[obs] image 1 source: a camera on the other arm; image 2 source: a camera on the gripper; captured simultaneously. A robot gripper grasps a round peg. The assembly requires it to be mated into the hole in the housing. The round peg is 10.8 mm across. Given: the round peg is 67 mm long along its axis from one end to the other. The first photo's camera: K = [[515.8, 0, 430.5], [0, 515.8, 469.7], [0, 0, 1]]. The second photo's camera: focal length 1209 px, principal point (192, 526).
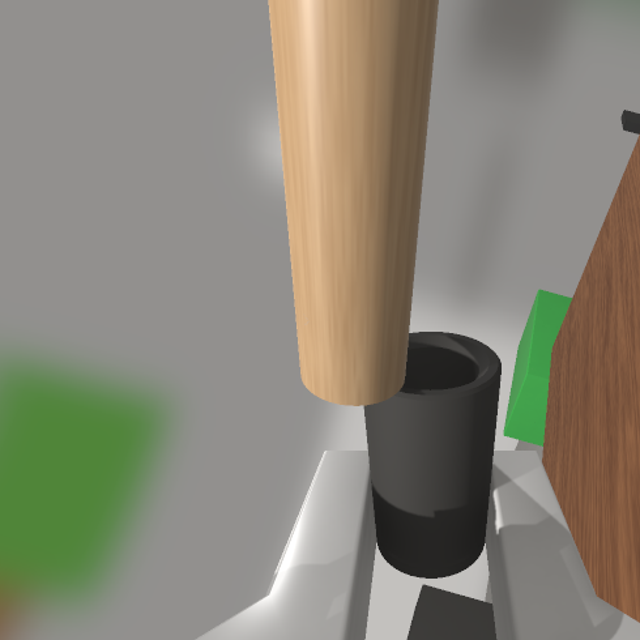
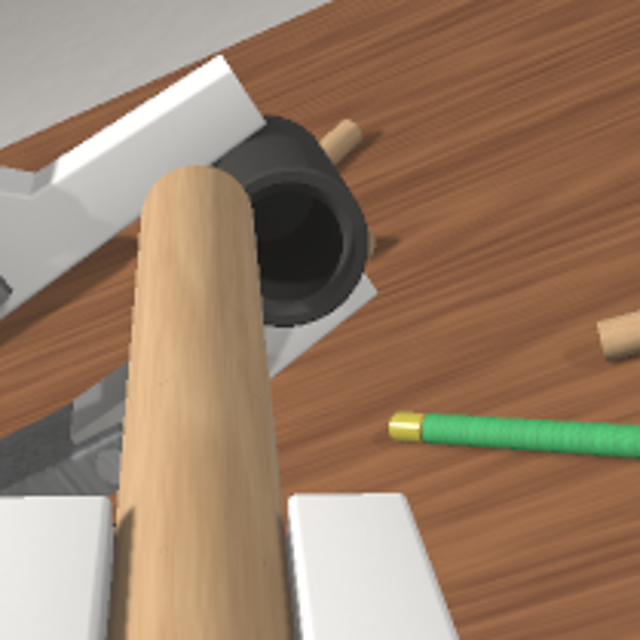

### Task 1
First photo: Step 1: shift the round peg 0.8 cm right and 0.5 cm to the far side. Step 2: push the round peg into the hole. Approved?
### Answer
Not yet. Tilt the round peg's tail end 6° left and 7° to the far side, pivoting on its tip. Then make that move, and slide it straight in.
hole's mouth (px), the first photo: (430, 360)
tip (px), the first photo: (353, 373)
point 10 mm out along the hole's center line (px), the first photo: (430, 270)
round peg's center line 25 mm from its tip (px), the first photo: (354, 77)
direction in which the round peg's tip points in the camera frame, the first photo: [-0.11, 0.69, 0.72]
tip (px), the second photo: (197, 219)
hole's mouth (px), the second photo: (288, 250)
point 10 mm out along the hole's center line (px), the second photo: (299, 280)
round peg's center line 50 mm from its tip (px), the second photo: (199, 536)
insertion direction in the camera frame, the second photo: [-0.03, -0.47, 0.88]
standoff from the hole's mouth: 0.1 cm
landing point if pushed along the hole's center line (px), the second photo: (196, 216)
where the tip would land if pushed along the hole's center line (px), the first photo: (354, 384)
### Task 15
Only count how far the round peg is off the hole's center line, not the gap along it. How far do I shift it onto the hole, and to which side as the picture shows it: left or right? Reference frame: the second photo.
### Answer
8 mm to the right
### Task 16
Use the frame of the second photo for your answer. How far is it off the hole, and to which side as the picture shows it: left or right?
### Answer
8 mm to the left
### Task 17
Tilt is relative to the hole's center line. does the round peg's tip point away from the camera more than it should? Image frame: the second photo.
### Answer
no
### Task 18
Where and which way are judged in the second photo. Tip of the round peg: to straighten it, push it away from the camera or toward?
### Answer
Away
